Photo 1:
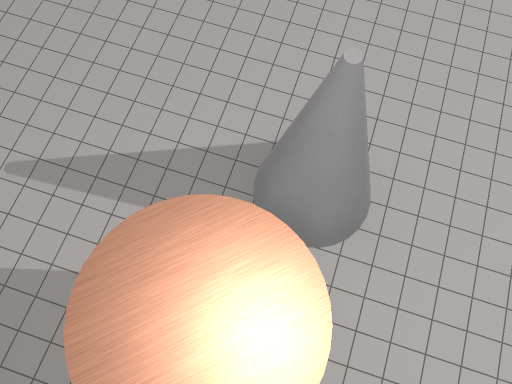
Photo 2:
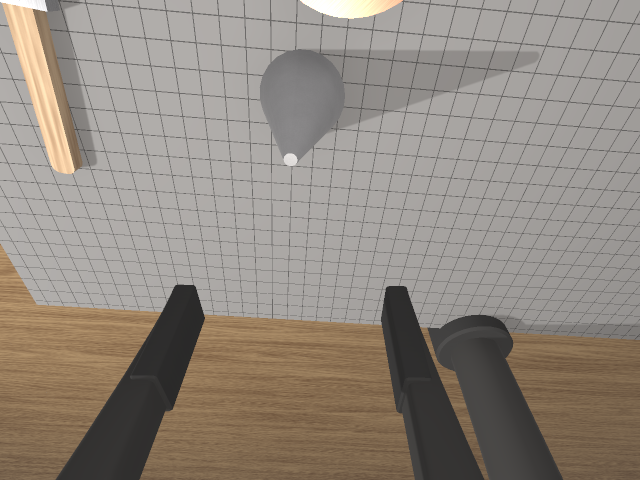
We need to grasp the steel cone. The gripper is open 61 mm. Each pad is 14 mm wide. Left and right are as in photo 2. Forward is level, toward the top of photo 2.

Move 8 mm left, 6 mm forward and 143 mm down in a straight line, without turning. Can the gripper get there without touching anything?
Yes
